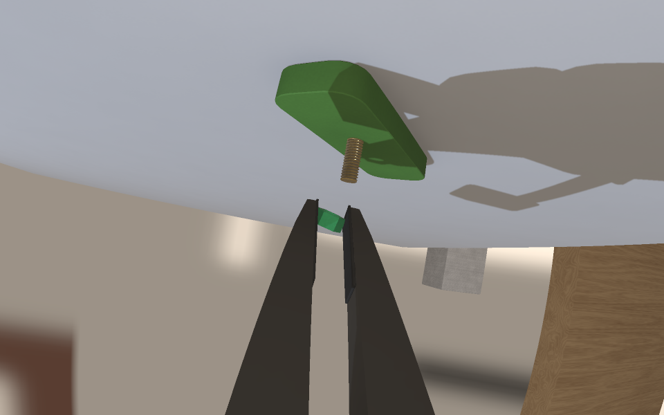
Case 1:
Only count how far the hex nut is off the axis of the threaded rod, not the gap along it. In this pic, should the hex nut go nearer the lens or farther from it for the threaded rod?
Nearer
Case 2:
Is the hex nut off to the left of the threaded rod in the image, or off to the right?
It's off to the left.
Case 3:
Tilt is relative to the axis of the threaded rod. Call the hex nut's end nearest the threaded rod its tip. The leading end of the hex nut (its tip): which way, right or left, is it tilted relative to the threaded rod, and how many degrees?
Right, 15°
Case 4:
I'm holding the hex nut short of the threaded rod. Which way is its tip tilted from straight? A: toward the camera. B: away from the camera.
A
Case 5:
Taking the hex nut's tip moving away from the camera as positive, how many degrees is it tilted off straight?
-10°
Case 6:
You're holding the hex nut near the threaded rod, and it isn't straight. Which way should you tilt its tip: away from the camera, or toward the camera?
away
